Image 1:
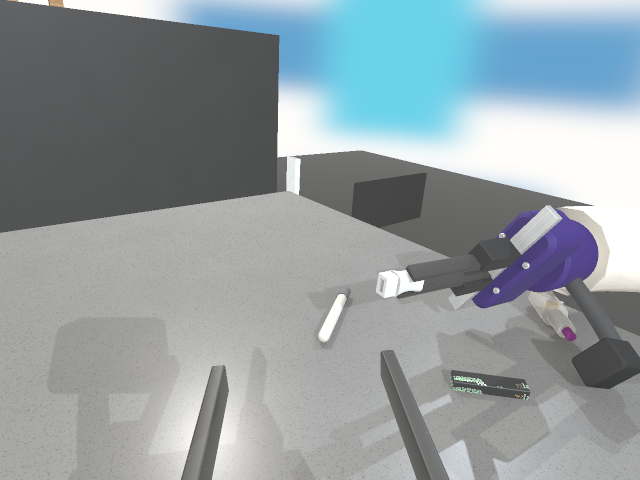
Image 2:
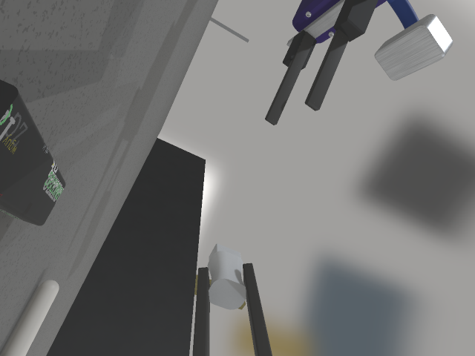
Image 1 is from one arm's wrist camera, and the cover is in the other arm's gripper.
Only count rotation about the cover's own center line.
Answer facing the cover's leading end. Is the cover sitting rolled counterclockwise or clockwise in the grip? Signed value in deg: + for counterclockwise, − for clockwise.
30
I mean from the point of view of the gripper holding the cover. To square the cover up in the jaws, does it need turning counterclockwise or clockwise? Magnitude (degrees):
counterclockwise, 30°
